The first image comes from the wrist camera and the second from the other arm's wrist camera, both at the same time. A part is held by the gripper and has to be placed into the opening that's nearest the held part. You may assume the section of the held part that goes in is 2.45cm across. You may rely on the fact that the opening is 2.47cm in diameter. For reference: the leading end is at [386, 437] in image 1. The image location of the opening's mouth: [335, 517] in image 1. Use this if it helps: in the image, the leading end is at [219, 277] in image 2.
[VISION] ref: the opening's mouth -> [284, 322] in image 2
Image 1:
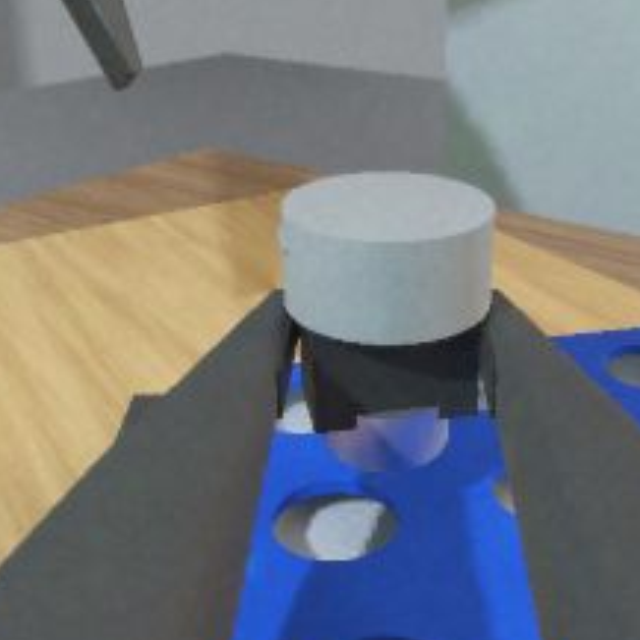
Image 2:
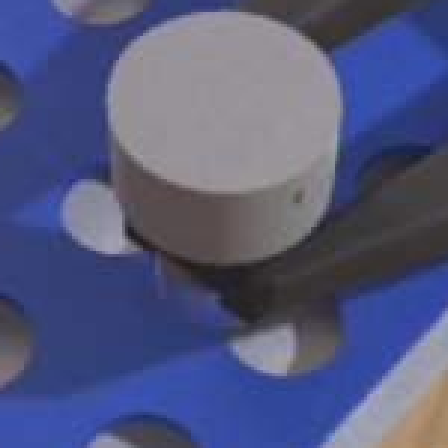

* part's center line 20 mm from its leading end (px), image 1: [386, 346]
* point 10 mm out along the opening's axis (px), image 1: [334, 473]
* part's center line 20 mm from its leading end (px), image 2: [221, 211]
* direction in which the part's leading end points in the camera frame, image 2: [-0.03, 0.43, 0.90]
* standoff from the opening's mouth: 12.2 mm
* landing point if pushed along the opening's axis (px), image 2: [218, 312]
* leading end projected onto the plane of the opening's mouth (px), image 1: [386, 489]
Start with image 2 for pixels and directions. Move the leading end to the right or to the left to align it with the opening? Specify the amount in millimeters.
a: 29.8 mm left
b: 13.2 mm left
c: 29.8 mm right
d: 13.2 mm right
d
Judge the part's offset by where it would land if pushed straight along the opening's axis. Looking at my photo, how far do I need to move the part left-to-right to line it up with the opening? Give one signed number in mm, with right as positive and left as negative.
+13.2 mm
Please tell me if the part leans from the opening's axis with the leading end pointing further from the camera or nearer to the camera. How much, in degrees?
1 degree nearer
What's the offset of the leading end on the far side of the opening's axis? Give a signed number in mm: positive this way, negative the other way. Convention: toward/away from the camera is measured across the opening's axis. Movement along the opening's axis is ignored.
1.7
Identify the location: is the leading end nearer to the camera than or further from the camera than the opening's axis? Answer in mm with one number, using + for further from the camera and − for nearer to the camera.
1.7
